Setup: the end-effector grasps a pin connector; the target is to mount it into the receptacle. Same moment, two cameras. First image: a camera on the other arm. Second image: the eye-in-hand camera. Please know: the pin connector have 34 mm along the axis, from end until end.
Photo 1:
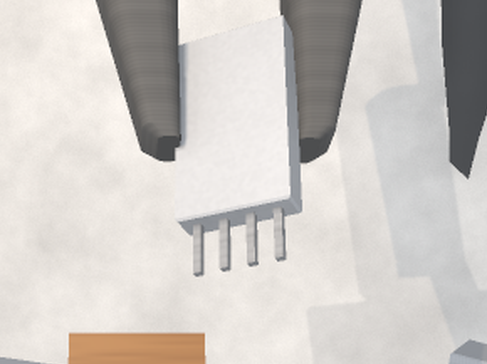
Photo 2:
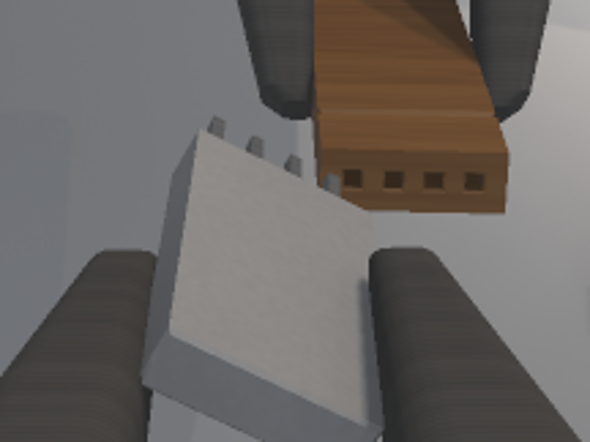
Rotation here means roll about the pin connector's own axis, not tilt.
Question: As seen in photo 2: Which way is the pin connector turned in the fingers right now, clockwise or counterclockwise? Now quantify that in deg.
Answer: clockwise, 28.3°
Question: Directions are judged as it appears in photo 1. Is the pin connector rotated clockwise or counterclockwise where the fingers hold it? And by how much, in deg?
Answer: counterclockwise, 28.3°
